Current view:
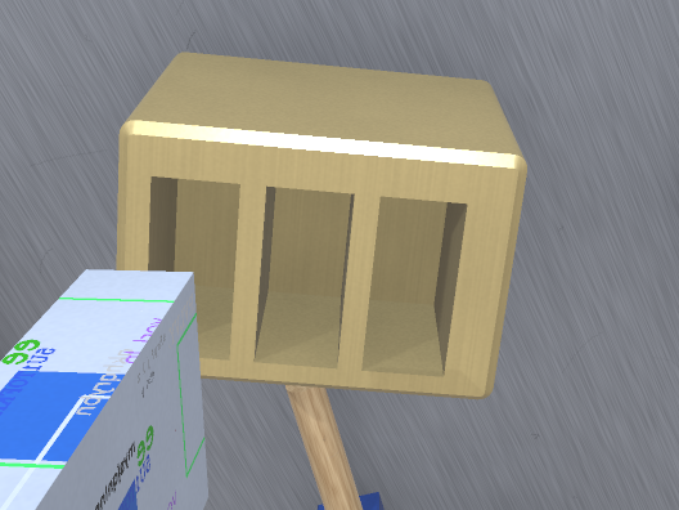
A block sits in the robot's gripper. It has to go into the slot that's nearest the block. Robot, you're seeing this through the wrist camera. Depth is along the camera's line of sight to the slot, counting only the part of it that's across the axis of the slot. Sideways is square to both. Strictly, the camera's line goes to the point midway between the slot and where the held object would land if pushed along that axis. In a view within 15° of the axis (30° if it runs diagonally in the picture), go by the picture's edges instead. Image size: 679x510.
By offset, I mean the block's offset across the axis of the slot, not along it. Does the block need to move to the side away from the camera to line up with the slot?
Yes
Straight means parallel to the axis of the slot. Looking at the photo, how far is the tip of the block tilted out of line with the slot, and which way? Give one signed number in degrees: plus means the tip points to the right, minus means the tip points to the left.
7°
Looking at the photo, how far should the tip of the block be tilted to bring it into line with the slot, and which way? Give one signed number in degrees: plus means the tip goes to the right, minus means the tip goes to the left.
-7°
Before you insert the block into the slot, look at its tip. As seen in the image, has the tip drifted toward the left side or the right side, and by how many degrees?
The right side, 7 degrees
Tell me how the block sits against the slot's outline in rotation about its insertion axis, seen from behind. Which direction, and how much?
Counterclockwise, 7 degrees
